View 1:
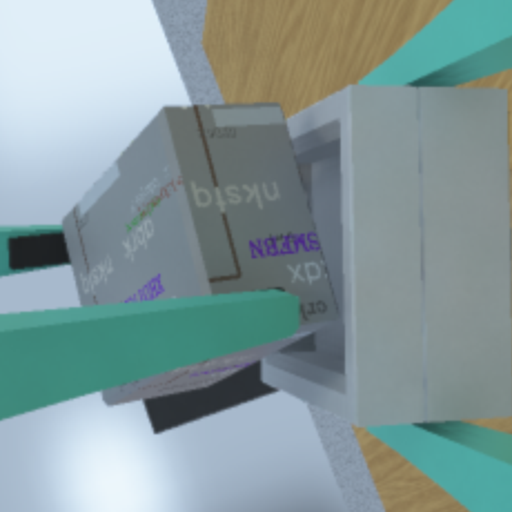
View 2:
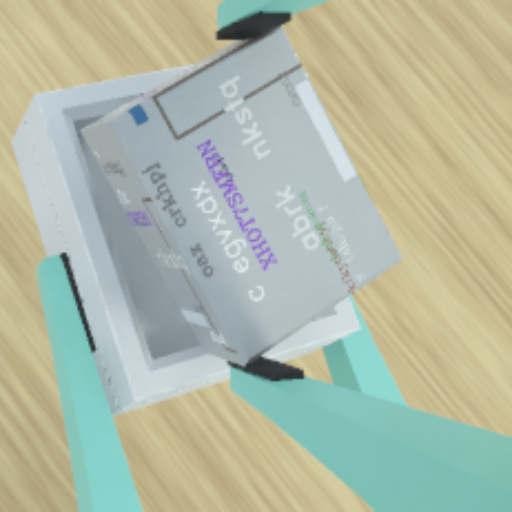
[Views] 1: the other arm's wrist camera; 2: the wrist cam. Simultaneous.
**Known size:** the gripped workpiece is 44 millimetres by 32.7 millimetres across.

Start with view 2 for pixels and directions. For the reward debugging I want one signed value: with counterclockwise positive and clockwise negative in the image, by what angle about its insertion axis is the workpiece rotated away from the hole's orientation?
16.7°
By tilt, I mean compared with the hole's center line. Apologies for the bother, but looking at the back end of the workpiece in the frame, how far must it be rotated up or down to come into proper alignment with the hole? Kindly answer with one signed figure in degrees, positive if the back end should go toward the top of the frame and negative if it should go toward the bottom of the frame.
+18.6°
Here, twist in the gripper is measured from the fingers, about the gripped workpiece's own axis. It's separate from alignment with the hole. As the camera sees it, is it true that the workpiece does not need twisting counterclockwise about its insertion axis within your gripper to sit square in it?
Yes
